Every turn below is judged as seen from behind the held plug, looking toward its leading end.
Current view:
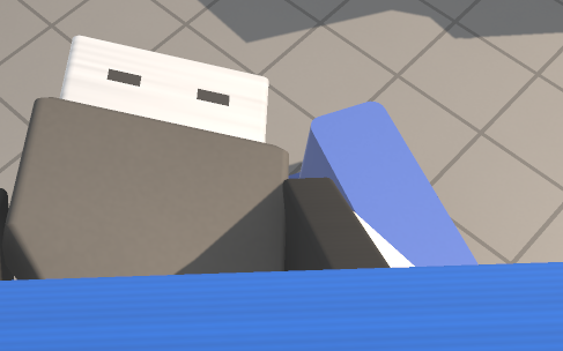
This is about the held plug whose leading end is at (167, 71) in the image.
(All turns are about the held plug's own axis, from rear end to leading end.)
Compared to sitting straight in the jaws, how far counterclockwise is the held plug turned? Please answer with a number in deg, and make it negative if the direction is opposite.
-12
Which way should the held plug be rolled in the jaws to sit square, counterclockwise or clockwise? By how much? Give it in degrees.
counterclockwise, 12°
